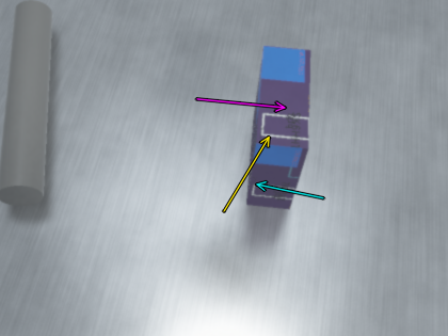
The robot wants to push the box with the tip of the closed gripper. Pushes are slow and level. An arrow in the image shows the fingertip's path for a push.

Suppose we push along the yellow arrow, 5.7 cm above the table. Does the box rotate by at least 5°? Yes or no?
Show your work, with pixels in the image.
The push goes from (223, 211) to (268, 137).
In the image, it goes mostly up.
The center of mass is at (277, 130). Projected to the push's height, it's at (279, 119).
The push's line passes through the center of mass.
Pushing up, through the center of mass, slides it with almost no turn.
Answer: No
